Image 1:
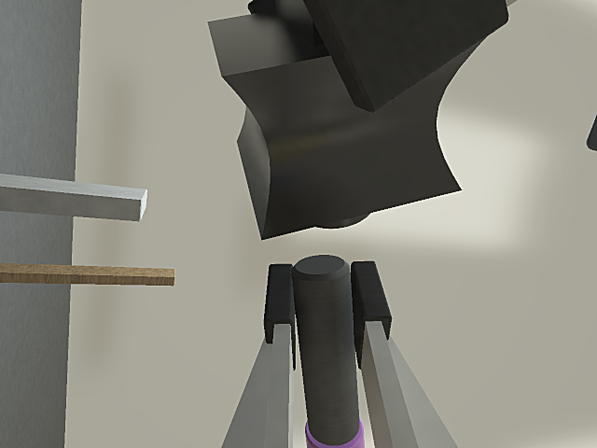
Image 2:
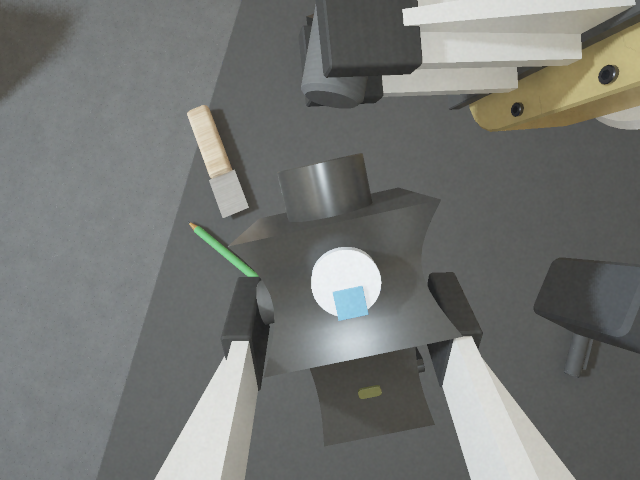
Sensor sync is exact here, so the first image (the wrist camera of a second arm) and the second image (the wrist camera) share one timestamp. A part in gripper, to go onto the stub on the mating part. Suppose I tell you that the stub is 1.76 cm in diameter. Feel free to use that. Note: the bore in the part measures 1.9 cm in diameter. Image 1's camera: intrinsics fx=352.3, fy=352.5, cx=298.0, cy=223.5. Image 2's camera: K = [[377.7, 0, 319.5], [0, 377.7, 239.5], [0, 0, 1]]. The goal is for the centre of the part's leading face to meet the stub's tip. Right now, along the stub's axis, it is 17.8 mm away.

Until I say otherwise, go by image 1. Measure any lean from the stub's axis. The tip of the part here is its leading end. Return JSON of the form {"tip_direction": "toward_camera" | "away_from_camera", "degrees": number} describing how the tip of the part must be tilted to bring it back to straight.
{"tip_direction": "toward_camera", "degrees": 24}

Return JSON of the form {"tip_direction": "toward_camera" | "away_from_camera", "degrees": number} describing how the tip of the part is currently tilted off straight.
{"tip_direction": "away_from_camera", "degrees": 24}

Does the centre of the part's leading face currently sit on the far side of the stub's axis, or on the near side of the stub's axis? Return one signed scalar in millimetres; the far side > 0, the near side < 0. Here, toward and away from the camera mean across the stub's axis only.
1.2

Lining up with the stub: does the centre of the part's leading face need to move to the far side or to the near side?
Near side

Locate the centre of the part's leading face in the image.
(333, 202)

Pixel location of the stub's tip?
(319, 263)

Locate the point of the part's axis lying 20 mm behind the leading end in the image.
(329, 137)

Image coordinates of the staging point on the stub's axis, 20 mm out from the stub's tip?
(313, 197)

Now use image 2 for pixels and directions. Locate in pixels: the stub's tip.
(331, 100)

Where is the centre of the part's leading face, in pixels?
(319, 162)

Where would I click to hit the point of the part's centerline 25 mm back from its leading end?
(339, 251)

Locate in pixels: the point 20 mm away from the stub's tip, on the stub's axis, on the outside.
(317, 172)

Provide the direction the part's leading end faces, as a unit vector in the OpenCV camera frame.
[-0.22, -0.96, -0.19]

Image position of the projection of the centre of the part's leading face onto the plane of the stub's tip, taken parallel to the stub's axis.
(332, 94)

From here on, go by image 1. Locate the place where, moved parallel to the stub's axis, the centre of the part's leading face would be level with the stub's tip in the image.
(337, 261)
